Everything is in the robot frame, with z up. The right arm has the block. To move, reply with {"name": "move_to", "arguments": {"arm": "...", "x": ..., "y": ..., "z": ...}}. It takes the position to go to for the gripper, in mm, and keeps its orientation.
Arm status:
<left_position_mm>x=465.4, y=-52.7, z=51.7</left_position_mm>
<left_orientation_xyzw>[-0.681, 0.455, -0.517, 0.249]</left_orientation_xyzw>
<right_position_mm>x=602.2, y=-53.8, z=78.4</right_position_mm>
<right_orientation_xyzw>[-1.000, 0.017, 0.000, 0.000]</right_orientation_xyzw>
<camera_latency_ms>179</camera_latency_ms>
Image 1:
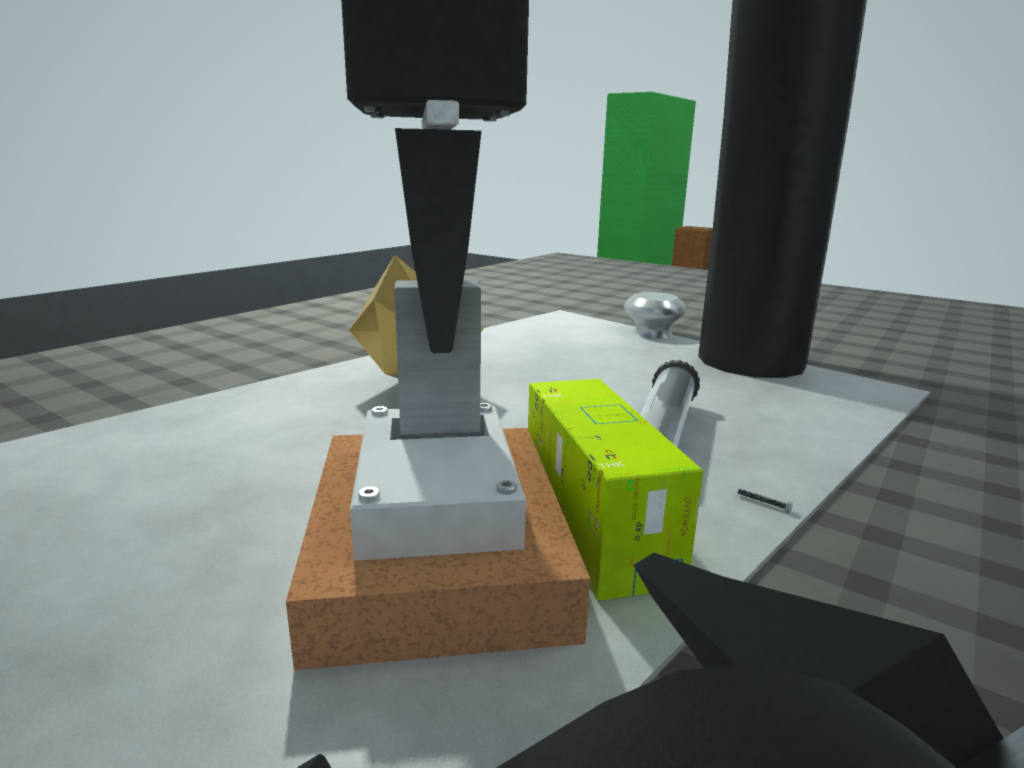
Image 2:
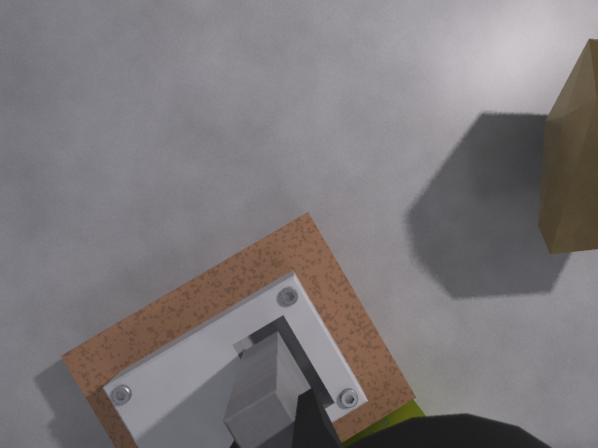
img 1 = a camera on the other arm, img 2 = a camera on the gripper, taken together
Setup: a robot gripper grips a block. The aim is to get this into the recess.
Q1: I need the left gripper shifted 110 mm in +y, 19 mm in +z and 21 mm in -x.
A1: {"name": "move_to", "arguments": {"arm": "left", "x": 444.4, "y": 57.3, "z": 70.7}}
